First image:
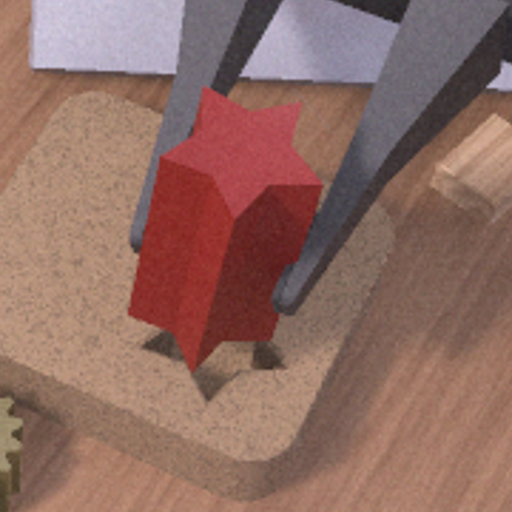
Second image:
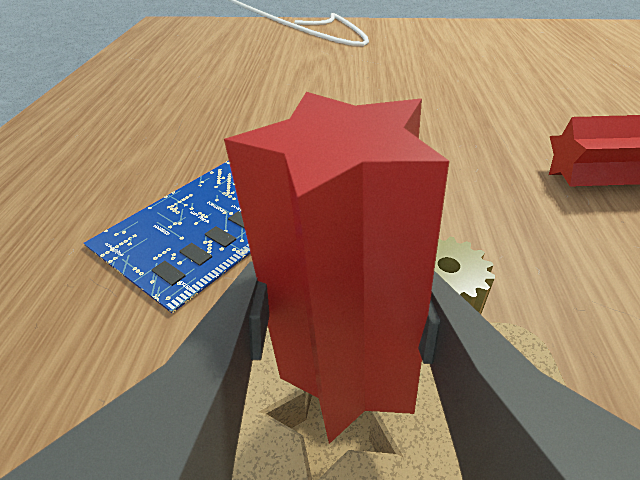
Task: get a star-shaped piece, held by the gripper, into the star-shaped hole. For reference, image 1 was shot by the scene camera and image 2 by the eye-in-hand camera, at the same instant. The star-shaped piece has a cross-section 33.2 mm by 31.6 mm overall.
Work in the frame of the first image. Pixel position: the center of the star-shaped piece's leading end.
x=201, y=308
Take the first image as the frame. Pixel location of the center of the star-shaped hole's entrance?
x=216, y=335
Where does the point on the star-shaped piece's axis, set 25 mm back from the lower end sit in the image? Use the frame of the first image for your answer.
x=216, y=252
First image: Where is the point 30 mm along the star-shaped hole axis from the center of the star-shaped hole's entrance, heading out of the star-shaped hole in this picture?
x=229, y=264
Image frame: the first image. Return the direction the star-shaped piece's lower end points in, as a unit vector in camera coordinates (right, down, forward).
[-0.02, 0.52, 0.86]
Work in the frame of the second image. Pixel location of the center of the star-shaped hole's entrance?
x=334, y=411
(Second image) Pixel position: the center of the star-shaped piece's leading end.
x=350, y=376
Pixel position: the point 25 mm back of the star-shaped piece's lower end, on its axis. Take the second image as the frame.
x=347, y=309
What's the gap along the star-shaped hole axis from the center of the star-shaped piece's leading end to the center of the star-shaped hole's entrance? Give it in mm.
12.6 mm
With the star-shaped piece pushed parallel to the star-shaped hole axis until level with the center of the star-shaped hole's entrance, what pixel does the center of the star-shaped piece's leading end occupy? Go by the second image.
x=348, y=401
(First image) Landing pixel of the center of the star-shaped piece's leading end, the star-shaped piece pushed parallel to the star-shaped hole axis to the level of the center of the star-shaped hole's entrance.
x=196, y=337
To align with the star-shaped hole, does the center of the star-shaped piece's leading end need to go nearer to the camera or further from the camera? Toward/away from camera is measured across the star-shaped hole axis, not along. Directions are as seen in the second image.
nearer
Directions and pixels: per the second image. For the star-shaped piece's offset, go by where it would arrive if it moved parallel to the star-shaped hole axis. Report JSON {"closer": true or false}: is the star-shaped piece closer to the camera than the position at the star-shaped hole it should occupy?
{"closer": false}
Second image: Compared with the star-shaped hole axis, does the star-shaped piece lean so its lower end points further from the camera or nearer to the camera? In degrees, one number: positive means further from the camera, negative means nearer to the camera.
-1
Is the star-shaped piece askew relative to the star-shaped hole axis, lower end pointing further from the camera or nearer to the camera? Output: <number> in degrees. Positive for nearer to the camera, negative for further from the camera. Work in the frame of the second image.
+1
